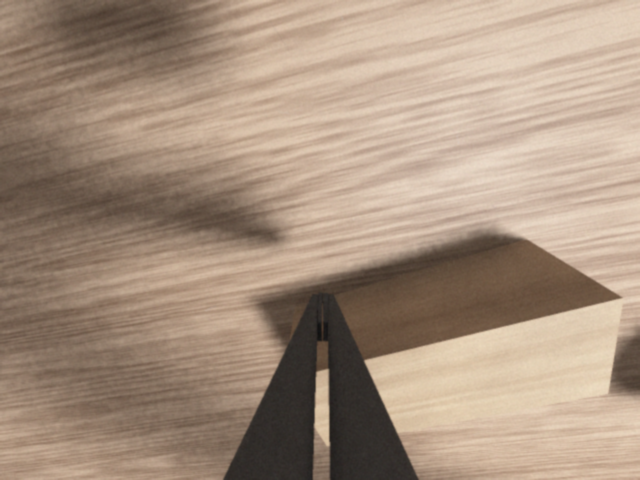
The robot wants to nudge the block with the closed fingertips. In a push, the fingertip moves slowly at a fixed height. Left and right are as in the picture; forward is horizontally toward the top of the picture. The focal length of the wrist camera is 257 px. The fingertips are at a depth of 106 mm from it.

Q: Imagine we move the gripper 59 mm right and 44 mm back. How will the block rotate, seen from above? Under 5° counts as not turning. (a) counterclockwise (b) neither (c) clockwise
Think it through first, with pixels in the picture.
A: The push goes from (323, 301) to (445, 375).
In the picture, it goes mostly right.
The center of mass is at (426, 343). Projected to the push's height, it's at (441, 376).
The push's line passes through the center of mass.
Pushing right, through the center of mass, slides it with almost no turn.
Answer: b

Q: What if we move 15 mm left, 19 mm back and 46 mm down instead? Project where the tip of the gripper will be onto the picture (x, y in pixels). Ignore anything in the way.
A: (298, 276)

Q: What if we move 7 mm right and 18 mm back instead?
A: (339, 333)

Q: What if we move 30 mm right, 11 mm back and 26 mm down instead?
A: (381, 286)

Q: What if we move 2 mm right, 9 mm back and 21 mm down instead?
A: (327, 287)

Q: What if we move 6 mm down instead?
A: (323, 292)

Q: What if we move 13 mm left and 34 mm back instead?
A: (293, 359)
